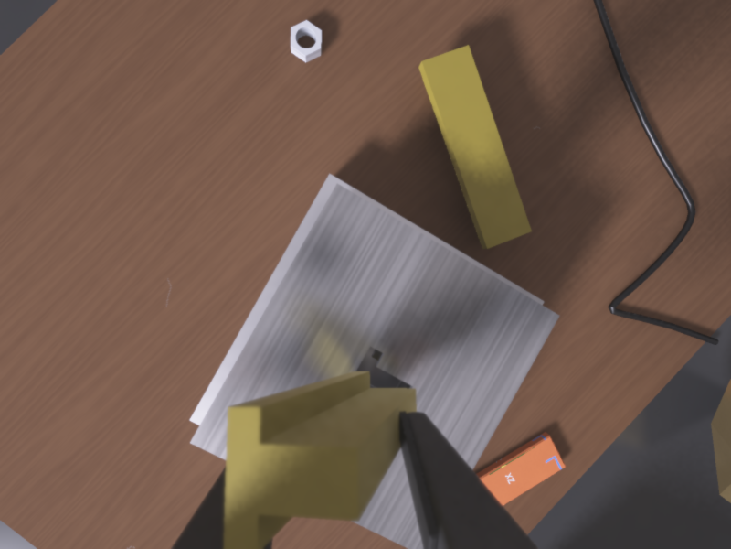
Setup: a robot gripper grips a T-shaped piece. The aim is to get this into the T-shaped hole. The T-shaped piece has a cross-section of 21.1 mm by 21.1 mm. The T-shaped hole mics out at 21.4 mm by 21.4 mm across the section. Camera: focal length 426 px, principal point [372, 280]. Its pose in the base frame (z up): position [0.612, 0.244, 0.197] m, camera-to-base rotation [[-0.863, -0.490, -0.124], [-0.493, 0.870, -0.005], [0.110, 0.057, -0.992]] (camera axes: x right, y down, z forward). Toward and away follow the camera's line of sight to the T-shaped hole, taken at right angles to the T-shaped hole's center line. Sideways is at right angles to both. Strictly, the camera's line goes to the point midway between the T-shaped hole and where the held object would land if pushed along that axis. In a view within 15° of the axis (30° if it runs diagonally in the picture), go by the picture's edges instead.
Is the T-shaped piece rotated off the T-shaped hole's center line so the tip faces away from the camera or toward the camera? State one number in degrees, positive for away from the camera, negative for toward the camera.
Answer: 18
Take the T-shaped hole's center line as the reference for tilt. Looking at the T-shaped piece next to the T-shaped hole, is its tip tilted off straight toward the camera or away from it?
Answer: Its tip is tilted off away from the camera.
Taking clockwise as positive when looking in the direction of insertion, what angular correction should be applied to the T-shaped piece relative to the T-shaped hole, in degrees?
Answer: 31°
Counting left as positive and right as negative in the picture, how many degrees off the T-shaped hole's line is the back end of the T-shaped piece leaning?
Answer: 12°
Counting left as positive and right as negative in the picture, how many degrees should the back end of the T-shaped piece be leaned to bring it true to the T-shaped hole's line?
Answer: -12°
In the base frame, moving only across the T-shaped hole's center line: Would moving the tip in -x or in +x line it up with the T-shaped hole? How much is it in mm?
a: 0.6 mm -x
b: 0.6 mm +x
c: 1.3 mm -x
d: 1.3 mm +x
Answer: b
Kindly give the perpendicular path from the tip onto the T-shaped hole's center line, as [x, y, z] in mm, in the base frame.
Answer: [0.6, -2.0, 0.0]
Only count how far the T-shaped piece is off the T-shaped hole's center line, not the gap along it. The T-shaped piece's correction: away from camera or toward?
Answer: Toward the camera.
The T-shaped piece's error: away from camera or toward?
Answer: Away from the camera.
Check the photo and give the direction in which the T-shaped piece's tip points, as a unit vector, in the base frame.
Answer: [-0.36, 0.02, -0.93]
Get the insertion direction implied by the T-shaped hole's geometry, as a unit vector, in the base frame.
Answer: [0.00, 0.00, -1.00]
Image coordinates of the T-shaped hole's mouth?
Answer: [381, 385]
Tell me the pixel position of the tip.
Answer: [385, 403]
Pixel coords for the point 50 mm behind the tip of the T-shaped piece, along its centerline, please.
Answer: [345, 435]
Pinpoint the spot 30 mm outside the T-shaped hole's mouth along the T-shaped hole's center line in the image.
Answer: [394, 415]
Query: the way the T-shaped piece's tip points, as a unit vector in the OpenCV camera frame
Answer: [0.20, 0.14, 0.97]
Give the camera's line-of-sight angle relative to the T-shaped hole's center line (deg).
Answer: 19 degrees
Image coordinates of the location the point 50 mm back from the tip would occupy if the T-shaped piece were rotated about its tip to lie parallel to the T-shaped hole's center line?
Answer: [417, 482]
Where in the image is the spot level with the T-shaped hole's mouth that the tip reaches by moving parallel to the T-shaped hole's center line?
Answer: [379, 390]
